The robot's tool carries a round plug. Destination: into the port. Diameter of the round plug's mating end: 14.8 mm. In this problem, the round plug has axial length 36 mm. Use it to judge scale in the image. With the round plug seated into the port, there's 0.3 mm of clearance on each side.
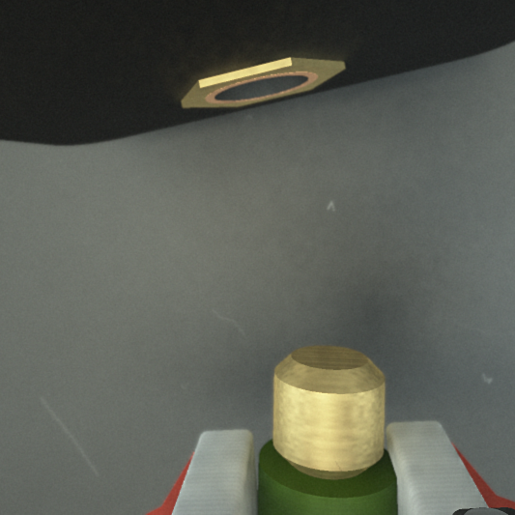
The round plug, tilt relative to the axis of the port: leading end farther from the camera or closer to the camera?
Closer
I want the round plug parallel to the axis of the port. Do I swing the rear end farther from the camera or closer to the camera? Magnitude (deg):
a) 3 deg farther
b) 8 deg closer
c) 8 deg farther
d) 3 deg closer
d
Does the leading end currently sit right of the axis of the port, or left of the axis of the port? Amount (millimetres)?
Right, 2 mm
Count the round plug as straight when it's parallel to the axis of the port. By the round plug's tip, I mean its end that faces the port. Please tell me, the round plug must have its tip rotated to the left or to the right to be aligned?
To the left.
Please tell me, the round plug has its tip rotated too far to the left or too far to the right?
Too far to the right.
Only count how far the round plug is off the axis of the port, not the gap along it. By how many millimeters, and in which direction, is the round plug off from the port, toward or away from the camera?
13 mm toward the camera
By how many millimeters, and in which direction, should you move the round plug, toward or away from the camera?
13 mm away from the camera
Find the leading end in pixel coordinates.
[329, 356]
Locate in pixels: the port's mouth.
[261, 88]
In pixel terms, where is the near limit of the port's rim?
[258, 79]
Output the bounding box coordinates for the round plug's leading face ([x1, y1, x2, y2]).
[291, 345, 368, 369]
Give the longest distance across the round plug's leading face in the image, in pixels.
77 px
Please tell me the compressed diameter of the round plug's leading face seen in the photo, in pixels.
24 px
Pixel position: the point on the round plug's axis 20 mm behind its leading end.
[326, 503]
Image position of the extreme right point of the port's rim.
[308, 78]
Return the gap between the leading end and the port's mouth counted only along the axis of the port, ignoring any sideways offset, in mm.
40 mm
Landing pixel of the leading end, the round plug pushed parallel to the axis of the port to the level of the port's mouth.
[271, 68]
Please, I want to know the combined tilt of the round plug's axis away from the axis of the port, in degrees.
13 deg
